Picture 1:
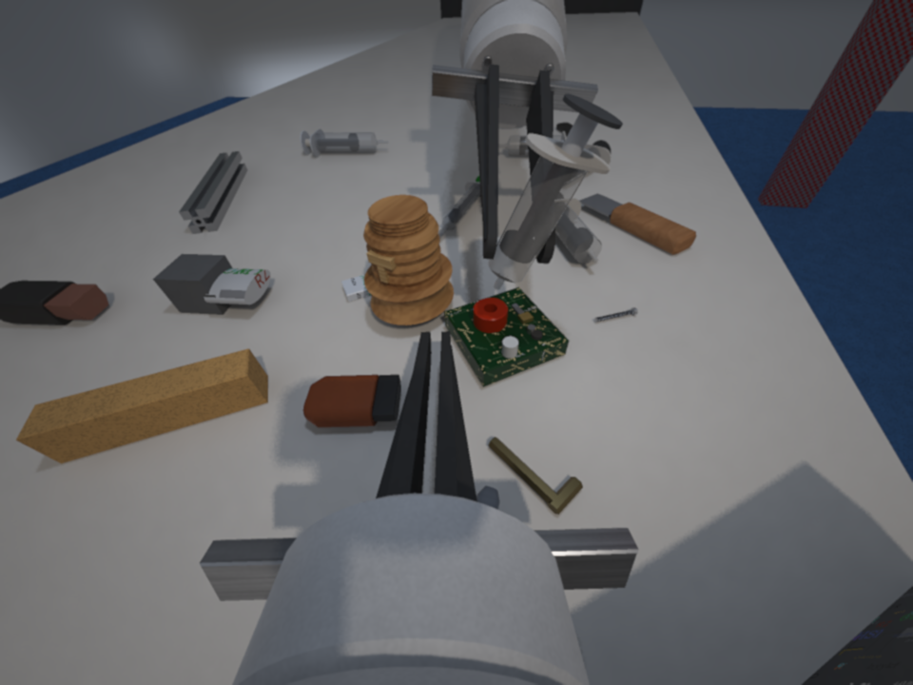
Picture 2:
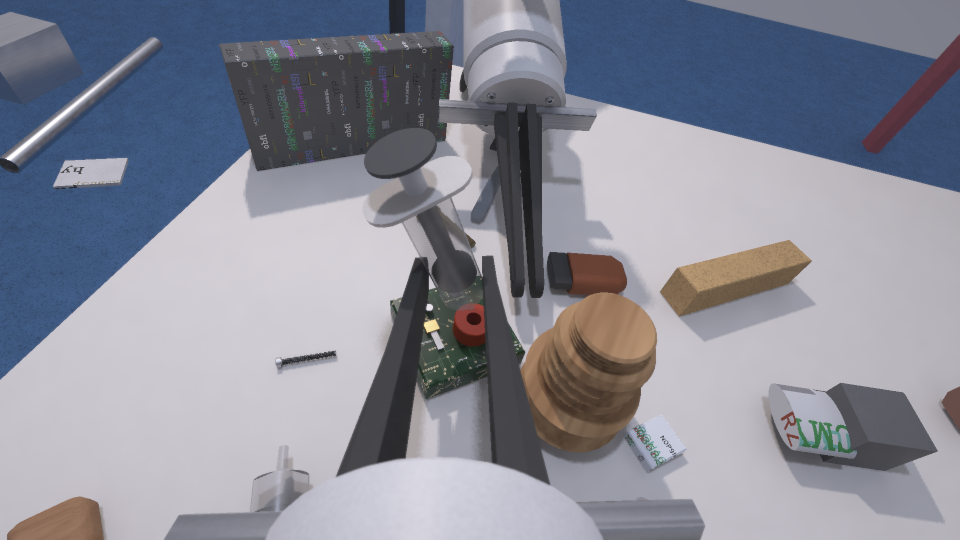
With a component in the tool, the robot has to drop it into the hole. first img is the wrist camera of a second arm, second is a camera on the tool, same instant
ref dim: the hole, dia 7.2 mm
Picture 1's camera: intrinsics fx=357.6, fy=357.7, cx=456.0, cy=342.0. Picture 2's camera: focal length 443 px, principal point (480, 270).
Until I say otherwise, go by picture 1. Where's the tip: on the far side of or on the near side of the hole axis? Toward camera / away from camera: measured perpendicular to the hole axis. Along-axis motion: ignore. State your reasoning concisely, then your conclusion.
Picture 1: tip at (496, 287), hole at (490, 308)
Picture 2: tip at (470, 307), hole at (473, 318)
Let g be the gap along the axis, d the offset away from picture 1's camera, and s the offset to the right in picture 1
s ≈ 2.7 mm
In picture 1 it looks 10.6 mm out along the axis: 0.75 g + 0.66 d - 0.01 s = 10.6
In picture 2 it looks 4.5 mm out along the axis: 0.57 g - 0.82 d - 0.08 s = 4.5
Solving: g = 11.9 mm, d = 2.5 mm
Answer: Far side
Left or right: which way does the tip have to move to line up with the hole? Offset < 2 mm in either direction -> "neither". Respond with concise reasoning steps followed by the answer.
Tip at (496, 287), hole at (490, 308)
Gap along the axis ≈ 11.9 mm
Pushed straight in, it lands at (495, 305)
Its miss has a component of 5.2 px right
Scale that way ≈ 1.88 px/mm
Offset = 5.2 / 1.88 = 2.8 mm
Answer: Left
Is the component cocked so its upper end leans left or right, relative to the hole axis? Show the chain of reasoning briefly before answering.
Tip at (496, 287)
50 mm back along its center line: (545, 197)
If it were straight, that would be at (501, 190)
The difference has a component of 45.5 px right
At about 2.45 px/mm, that's 45.5 / 2.45 = 18.6 mm
Its upper end leans asin(18.6 / 50) = 22° that way, so its tip points left
Answer: Right
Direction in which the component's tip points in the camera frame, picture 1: [-0.33, 0.64, 0.69]
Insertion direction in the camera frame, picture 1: [0.04, 0.69, 0.73]
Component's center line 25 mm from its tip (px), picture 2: (454, 271)
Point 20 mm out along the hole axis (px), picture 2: (479, 292)
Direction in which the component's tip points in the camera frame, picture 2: [0.24, 0.63, 0.74]
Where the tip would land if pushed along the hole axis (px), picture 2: (467, 322)
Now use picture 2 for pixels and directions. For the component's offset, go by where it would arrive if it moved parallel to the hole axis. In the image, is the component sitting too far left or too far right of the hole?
Left
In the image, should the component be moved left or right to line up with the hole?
Right
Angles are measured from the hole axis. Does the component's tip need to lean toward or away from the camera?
It needs to lean toward the camera.
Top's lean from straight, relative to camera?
4° toward the camera.
